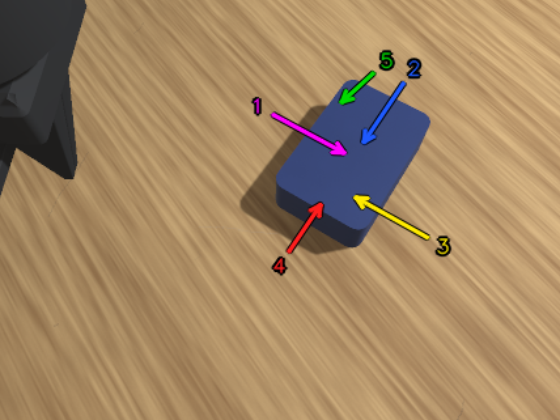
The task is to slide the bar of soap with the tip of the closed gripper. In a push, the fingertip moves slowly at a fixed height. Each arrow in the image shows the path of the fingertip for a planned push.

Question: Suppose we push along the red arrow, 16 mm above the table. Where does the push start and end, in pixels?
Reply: From (289, 251) to (320, 204)

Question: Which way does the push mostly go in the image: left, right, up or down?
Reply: up

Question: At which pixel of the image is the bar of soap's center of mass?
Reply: (352, 160)

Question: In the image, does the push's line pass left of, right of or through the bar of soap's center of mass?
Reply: Through it

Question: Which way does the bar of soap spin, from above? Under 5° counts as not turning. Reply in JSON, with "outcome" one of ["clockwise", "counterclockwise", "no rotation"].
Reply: {"outcome": "no rotation"}
